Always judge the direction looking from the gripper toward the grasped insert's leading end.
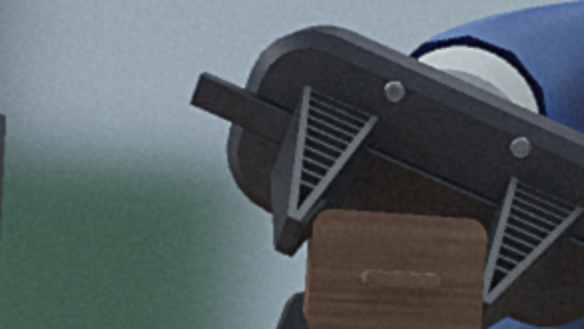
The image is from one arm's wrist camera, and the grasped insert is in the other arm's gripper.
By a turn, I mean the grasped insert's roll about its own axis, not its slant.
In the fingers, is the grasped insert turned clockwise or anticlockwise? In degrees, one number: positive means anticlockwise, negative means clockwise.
-20.0
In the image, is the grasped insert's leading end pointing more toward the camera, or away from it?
Toward
